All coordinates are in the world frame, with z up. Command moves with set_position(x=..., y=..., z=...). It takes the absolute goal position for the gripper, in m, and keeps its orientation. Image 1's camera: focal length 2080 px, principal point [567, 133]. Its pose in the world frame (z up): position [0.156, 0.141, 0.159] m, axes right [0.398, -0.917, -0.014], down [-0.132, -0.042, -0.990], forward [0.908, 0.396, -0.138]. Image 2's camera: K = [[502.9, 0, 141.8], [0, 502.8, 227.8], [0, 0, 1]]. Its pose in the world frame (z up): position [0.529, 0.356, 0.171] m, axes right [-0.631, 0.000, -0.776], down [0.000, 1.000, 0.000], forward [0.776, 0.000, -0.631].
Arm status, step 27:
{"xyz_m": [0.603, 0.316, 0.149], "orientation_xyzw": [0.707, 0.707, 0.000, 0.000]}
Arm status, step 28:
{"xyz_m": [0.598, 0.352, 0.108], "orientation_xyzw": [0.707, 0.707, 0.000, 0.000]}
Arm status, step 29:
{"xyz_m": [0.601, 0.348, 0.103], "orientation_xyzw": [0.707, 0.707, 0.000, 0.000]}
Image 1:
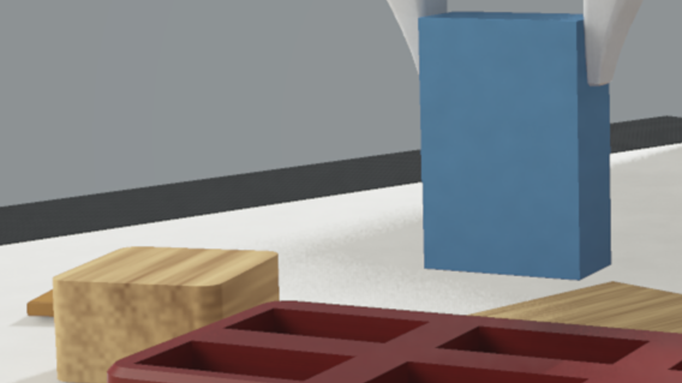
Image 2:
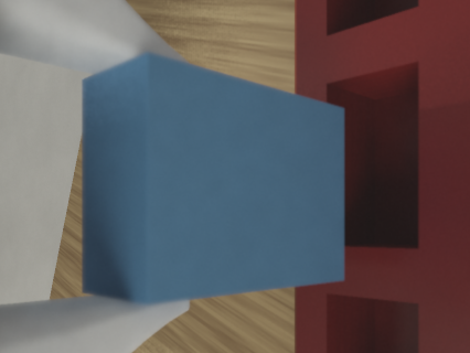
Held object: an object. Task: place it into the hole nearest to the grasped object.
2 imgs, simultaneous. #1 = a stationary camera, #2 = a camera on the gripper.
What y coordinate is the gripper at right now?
0.348 m
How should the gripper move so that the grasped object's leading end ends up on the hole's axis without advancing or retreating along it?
set_position(x=0.593, y=0.338, z=0.103)
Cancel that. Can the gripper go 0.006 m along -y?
set_position(x=0.601, y=0.342, z=0.103)
